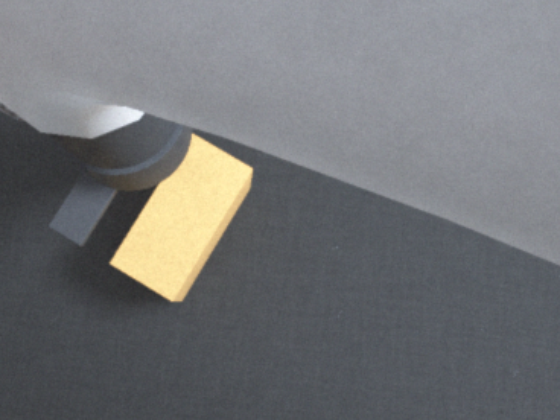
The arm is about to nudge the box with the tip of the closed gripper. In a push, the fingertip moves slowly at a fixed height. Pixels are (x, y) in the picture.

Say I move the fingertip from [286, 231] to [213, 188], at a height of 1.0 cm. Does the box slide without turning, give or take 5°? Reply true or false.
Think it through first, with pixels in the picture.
In the picture, it goes mostly left.
The center of mass is at [186, 222]. Projected to the push's height, it's at [188, 226].
The push's line passes above the center of mass.
Pushing left, above the center of mass, turns it counterclockwise.
Answer: false
